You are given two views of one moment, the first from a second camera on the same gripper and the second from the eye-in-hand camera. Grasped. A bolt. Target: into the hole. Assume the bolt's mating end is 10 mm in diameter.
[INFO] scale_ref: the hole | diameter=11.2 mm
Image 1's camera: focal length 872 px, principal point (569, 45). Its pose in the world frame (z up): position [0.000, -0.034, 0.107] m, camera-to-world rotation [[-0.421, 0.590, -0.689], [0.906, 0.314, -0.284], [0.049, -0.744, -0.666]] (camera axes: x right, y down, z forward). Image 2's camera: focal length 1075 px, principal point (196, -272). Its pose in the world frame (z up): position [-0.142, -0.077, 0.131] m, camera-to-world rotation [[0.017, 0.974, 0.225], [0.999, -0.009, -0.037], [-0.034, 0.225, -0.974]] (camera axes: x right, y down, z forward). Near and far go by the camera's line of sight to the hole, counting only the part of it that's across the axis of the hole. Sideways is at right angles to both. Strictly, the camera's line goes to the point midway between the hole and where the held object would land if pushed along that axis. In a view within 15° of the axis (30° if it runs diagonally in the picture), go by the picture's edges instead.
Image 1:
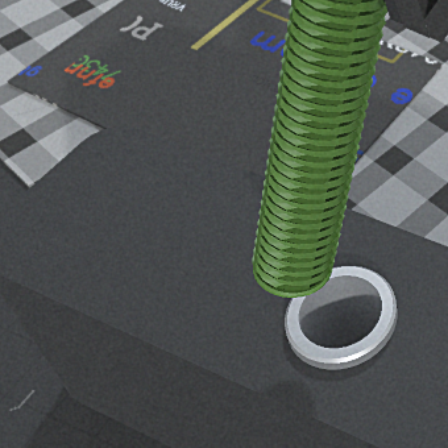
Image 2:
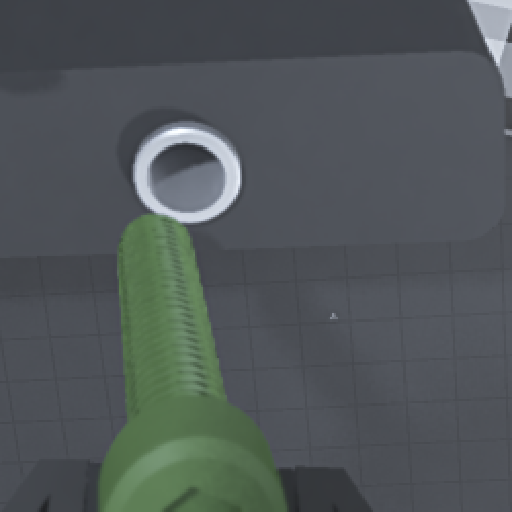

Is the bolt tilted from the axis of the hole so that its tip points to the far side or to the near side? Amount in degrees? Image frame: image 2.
16° to the far side
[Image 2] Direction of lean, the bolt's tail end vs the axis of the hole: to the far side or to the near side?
near side
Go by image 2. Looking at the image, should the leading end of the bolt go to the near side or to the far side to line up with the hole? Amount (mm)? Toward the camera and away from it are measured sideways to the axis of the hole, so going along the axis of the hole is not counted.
3.1 mm to the near side
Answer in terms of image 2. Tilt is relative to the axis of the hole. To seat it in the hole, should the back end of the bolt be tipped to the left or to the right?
left
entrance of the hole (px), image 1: (340, 310)
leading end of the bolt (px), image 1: (292, 269)
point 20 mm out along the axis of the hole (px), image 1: (319, 221)
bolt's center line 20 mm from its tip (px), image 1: (313, 149)
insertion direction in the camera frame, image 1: [-0.05, 0.74, 0.67]
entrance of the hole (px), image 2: (186, 178)
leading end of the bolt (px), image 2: (154, 250)
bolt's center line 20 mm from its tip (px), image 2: (165, 329)
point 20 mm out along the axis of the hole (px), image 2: (179, 282)
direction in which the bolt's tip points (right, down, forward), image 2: [-0.10, 0.04, 0.99]
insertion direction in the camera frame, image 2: [0.03, -0.23, 0.97]
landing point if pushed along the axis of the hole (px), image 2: (160, 195)
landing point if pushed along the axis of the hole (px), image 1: (305, 315)
